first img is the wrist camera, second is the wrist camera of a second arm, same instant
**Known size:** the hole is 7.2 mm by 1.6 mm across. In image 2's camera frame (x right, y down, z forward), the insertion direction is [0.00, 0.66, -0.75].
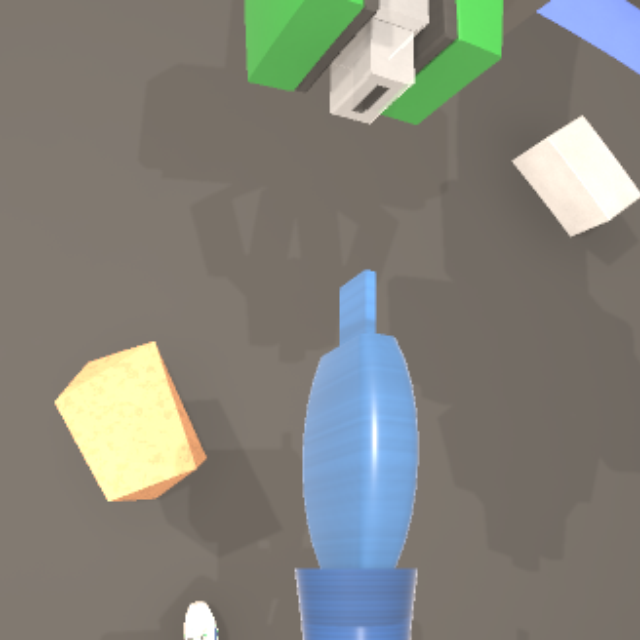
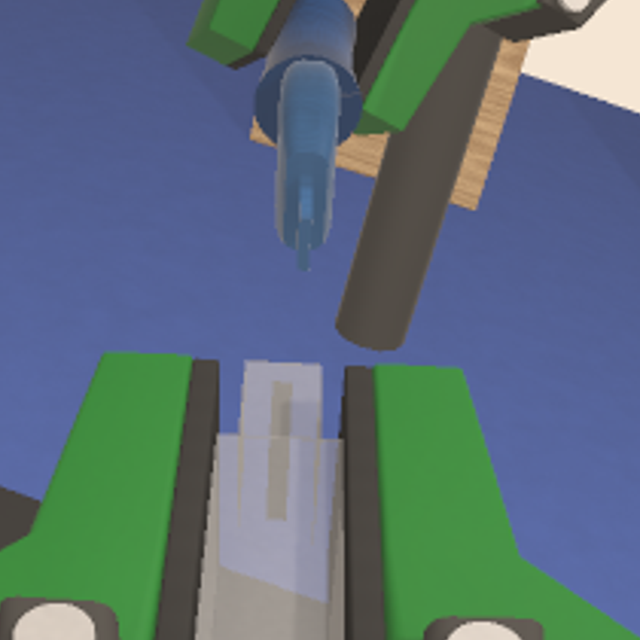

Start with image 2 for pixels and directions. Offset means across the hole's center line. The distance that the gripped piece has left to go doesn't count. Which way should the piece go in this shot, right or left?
It should go left.

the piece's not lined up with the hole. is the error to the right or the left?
to the right

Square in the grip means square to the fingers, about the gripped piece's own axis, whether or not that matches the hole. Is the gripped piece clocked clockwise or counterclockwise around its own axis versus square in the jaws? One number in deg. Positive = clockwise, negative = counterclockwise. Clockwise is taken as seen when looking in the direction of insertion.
27

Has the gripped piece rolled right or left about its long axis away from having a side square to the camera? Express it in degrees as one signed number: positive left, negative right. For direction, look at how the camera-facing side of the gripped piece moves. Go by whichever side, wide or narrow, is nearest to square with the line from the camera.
-2
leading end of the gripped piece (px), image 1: (357, 279)
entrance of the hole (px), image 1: (370, 99)
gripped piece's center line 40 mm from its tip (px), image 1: (356, 607)
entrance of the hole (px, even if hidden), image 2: (281, 414)
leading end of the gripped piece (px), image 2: (304, 244)
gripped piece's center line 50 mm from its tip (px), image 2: (309, 64)
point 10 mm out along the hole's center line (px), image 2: (284, 345)
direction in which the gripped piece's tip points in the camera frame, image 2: [0.00, 0.67, -0.75]
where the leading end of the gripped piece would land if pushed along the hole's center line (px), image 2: (298, 416)
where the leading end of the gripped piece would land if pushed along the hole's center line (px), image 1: (359, 97)
